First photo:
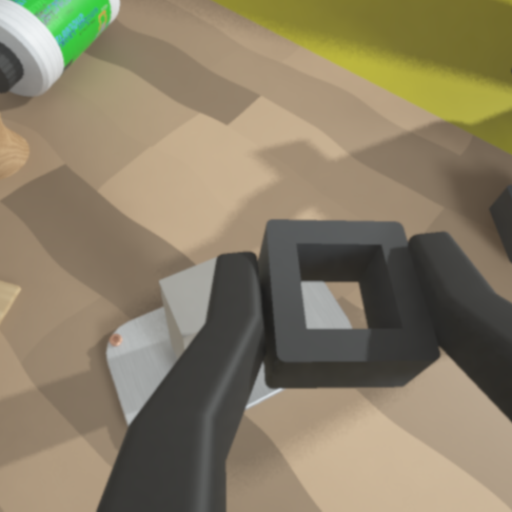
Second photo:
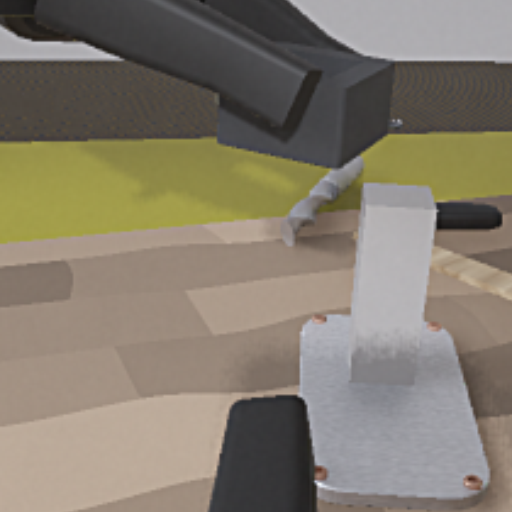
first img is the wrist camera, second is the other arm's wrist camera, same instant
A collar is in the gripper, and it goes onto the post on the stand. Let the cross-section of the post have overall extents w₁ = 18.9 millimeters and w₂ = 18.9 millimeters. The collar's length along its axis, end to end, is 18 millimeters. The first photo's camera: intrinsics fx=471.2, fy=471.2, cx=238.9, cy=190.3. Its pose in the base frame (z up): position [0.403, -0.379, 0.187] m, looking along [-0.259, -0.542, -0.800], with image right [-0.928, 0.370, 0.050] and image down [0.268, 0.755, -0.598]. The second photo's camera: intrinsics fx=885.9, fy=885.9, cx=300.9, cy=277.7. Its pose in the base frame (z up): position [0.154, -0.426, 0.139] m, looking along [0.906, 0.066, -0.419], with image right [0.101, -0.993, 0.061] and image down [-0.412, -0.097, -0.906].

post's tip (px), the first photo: (201, 295)
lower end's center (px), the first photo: (326, 318)
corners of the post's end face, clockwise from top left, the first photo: (158, 280), (217, 256), (244, 310), (183, 338)
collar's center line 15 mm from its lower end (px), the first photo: (342, 291)
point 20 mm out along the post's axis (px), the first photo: (199, 262)
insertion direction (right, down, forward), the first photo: [-0.05, 0.60, 0.80]
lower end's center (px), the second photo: (305, 139)
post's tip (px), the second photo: (398, 195)
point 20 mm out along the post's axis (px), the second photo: (407, 124)
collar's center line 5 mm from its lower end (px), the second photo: (306, 119)
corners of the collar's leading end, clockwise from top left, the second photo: (214, 143), (276, 112), (389, 134), (338, 170)
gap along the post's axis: 20 mm
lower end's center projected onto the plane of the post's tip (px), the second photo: (300, 217)
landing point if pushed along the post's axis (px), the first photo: (311, 347)
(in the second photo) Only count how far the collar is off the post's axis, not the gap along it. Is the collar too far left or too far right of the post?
left
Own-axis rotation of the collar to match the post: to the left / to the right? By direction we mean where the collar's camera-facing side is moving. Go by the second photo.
right
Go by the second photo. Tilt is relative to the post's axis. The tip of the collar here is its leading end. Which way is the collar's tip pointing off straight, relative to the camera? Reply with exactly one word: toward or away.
away
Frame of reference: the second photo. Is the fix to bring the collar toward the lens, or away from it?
Away from the lens, 23 mm.
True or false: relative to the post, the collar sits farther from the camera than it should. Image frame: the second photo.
False
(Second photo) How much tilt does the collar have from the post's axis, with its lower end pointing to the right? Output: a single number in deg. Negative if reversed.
-0.1
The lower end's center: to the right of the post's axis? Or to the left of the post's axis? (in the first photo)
right
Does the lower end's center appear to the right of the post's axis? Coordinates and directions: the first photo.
yes
